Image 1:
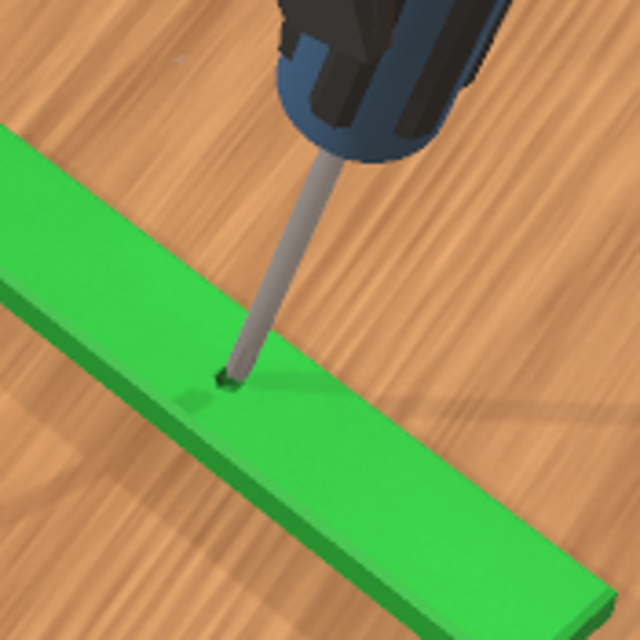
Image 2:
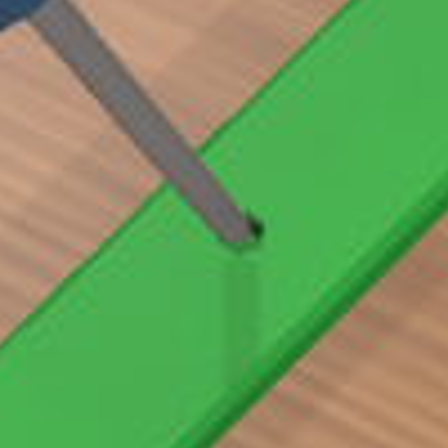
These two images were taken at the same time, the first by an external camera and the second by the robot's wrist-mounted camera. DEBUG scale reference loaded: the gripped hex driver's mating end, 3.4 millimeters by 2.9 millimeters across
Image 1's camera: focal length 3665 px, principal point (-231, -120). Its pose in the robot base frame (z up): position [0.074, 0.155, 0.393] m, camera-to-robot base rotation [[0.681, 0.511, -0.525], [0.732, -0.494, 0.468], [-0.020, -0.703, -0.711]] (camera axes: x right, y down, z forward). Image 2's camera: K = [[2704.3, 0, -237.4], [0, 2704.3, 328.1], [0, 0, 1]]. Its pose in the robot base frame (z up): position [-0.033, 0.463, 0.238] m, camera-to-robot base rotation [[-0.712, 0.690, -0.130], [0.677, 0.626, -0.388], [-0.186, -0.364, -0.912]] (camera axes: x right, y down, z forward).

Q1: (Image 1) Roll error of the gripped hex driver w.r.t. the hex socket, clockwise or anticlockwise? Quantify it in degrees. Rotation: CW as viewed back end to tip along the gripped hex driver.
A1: Can't tell exactly from this view: somewhere between 15° clockwise and 16° anticlockwise. I'd look again from closer, or from another side.

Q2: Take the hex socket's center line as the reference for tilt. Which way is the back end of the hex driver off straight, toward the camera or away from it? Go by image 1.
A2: Toward the camera, by 11°.

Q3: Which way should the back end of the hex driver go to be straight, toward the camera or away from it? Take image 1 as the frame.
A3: Away from the camera, by 11°.

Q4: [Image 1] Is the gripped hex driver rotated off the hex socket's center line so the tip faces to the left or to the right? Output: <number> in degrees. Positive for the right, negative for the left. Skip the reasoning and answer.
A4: -8

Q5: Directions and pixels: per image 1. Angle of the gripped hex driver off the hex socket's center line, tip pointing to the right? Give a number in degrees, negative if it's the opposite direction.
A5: -8

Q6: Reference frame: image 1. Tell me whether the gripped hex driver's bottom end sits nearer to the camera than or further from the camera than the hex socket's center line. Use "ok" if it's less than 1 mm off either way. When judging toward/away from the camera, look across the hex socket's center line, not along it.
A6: ok

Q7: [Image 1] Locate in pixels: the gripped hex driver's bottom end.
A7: (237, 370)

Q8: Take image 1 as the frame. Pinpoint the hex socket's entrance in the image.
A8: (229, 378)

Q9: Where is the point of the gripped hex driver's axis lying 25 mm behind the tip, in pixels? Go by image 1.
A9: (274, 286)

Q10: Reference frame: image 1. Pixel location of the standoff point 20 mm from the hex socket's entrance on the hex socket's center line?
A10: (240, 283)

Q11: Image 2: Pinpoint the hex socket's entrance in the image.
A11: (241, 232)

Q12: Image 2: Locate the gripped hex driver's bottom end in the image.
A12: (232, 228)

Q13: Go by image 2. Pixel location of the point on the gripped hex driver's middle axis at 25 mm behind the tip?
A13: (161, 143)

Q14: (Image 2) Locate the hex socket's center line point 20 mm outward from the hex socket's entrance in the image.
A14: (235, 139)

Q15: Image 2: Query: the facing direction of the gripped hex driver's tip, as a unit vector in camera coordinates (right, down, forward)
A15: [0.39, 0.25, 0.89]

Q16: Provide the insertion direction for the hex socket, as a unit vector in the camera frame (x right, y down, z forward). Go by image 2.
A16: [0.19, 0.36, 0.91]

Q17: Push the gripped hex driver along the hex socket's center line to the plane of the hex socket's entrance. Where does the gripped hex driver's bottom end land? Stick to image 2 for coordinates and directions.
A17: (233, 240)

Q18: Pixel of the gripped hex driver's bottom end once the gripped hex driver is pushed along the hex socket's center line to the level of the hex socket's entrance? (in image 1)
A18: (236, 383)

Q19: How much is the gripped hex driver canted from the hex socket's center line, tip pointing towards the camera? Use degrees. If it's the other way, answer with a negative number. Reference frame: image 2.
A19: -6

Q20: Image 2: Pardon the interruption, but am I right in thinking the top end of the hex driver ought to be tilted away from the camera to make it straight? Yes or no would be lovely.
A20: Yes
